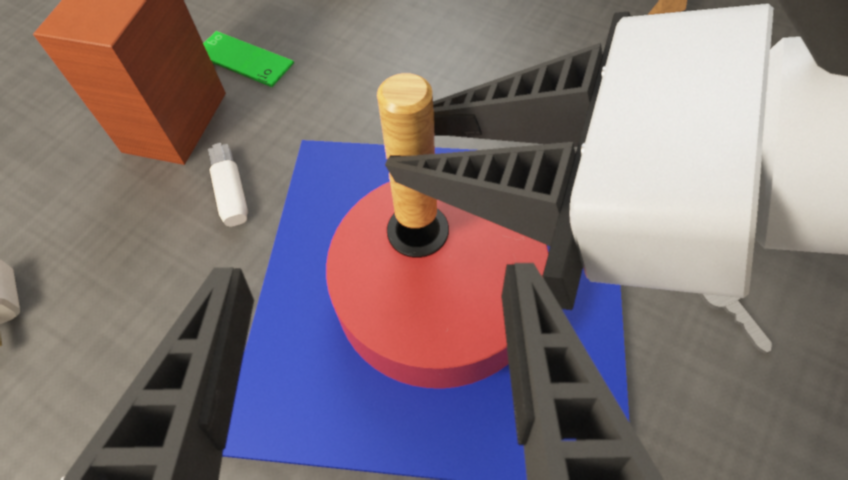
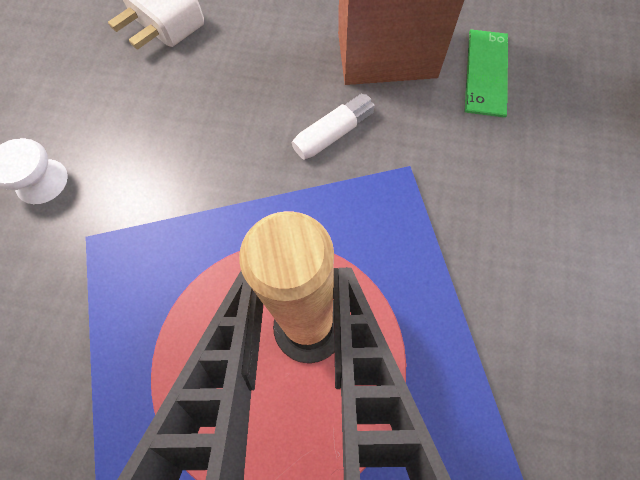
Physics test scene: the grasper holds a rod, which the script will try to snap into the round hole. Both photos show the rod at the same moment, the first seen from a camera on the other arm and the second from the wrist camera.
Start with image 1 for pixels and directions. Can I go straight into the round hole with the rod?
Yes. It's lined up and straight, so slide it straight in.
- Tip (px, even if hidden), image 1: (416, 212)
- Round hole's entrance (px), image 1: (417, 228)
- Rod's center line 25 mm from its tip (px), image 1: (413, 179)
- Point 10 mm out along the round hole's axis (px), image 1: (416, 217)
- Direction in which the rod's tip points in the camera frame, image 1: [0.04, 0.51, 0.86]
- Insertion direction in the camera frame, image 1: [0.04, 0.51, 0.86]
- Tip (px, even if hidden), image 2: (307, 319)
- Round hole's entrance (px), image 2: (309, 325)
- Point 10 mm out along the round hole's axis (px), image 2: (307, 321)
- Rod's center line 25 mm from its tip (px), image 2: (302, 306)
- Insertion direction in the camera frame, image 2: [0.00, 0.34, 0.94]
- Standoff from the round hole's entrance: 14 mm
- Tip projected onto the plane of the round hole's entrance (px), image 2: (309, 325)
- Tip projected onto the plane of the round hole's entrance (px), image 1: (417, 228)
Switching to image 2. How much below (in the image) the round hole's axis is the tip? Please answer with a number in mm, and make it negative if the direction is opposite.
0
